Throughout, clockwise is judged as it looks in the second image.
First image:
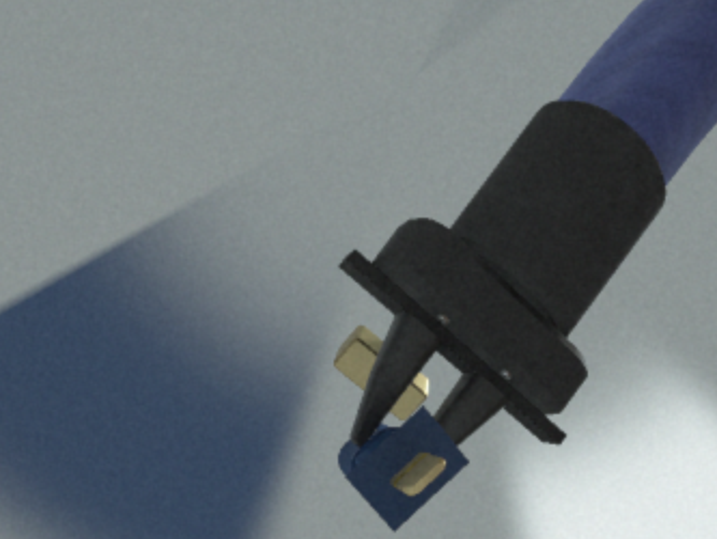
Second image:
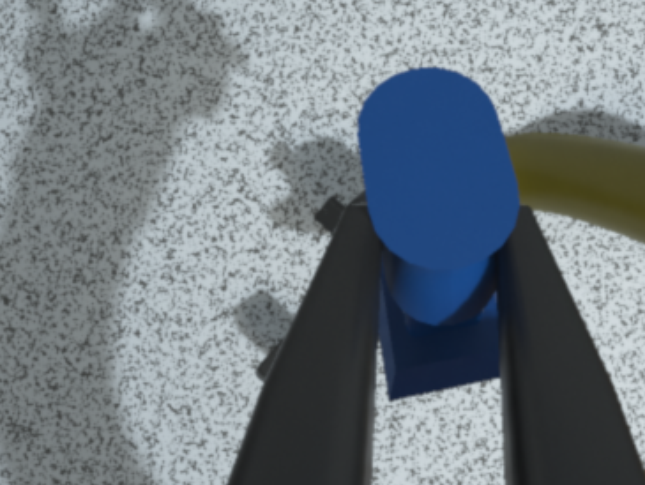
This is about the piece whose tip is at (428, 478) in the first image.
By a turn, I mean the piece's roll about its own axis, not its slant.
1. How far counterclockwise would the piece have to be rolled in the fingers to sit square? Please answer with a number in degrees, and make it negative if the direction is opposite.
-11
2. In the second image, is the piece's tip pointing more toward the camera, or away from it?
away
